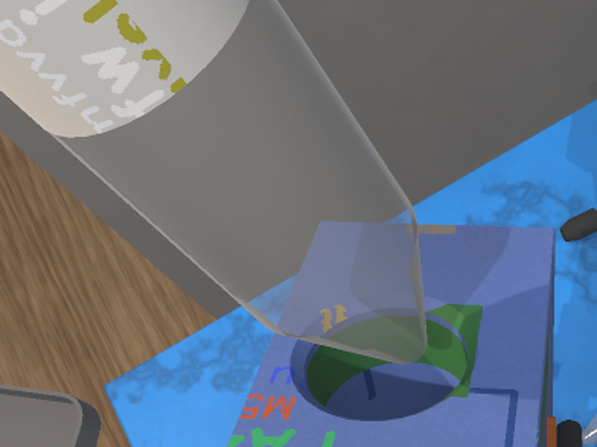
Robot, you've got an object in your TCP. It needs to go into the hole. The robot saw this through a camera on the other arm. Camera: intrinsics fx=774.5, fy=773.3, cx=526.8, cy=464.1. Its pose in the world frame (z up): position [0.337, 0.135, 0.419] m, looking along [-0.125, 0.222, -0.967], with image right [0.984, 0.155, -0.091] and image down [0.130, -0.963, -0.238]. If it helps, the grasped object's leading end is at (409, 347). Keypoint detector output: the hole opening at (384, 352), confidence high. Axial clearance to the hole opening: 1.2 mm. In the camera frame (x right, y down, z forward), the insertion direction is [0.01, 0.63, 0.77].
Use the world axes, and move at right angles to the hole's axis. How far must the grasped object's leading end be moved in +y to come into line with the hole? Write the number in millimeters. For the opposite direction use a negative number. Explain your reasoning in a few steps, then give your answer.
Move right ≈ -3.6 mm, along [0.92, 0.36, -0.17]
Move away from the camera ≈ 1.2 mm, along [-0.40, 0.82, -0.40]
y: -3.6 × 0.36 + 1.2 × 0.82 = -0.3 mm
=> -0.3
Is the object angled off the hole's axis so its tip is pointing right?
Yes
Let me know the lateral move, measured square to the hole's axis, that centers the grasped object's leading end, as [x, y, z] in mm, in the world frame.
[-3.8, -0.3, 0.2]
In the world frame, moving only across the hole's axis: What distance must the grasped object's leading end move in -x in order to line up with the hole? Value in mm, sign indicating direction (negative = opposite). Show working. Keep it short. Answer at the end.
Move right ≈ -3.6 mm, along [0.92, 0.36, -0.17]
Move away from the camera ≈ 1.2 mm, along [-0.40, 0.82, -0.40]
x: -3.6 × 0.92 + 1.2 × -0.4 = -3.8 mm
=> 3.8
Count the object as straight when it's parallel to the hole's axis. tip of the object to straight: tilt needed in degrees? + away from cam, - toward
-9°
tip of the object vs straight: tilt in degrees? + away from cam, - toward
+9°
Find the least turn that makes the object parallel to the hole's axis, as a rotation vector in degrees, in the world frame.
[-17, 14, -7]
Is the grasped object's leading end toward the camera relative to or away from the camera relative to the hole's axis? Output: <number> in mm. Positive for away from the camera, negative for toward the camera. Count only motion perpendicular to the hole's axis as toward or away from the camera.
-1.2
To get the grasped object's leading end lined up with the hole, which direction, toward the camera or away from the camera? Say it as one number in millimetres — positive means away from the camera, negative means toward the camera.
1.2
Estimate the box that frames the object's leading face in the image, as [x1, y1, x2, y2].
[391, 329, 427, 364]
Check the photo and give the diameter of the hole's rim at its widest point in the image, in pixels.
167
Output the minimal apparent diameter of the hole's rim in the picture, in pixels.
110
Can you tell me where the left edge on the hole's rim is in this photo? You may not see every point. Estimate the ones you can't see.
(301, 366)
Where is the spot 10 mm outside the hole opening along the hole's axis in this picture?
(373, 297)
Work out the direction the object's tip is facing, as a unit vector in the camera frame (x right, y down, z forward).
[0.33, 0.40, 0.86]
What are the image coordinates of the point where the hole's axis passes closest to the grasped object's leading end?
(383, 345)
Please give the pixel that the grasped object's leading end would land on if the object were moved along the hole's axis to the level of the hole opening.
(410, 353)
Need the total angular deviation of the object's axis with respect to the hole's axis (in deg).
23
